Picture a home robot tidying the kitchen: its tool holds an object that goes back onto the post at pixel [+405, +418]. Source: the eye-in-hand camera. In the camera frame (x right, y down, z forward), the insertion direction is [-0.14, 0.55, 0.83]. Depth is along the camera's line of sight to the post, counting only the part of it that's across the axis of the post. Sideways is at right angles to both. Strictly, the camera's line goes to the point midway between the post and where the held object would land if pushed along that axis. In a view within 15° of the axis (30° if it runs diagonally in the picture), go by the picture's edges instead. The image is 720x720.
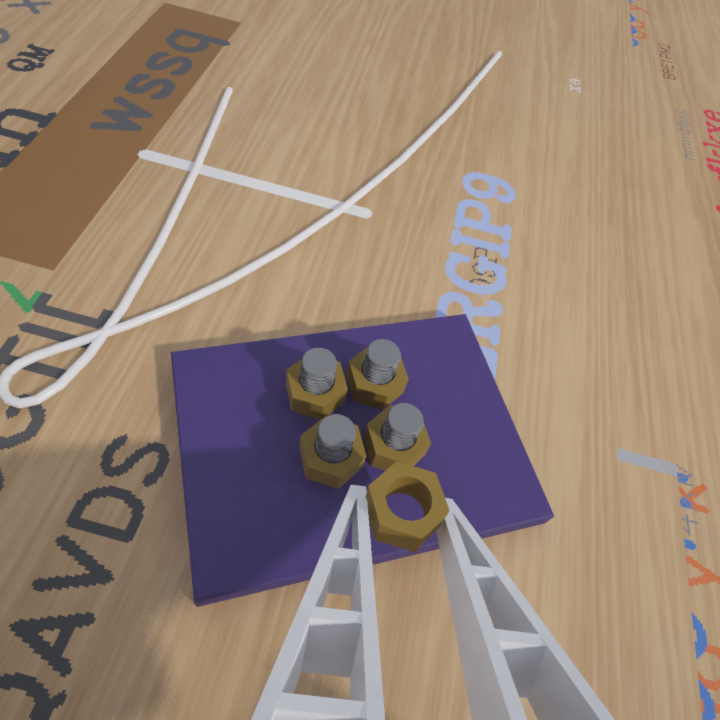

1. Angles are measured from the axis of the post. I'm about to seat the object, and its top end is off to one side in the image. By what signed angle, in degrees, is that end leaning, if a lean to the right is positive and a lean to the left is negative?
-3°
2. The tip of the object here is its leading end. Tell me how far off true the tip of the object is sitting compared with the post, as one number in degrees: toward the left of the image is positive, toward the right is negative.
-3°
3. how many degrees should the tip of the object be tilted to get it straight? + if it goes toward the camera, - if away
-5°
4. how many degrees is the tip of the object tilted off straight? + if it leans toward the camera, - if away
+5°
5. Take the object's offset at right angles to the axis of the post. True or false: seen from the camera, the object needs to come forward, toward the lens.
False
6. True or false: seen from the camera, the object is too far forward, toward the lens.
True
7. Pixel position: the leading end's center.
(402, 514)
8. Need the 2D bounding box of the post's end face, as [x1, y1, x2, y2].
[388, 402, 423, 434]
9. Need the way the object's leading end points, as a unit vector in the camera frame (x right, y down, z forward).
[-0.12, 0.63, 0.77]
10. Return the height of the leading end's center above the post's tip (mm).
3.6
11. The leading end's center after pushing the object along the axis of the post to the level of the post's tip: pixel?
(399, 519)
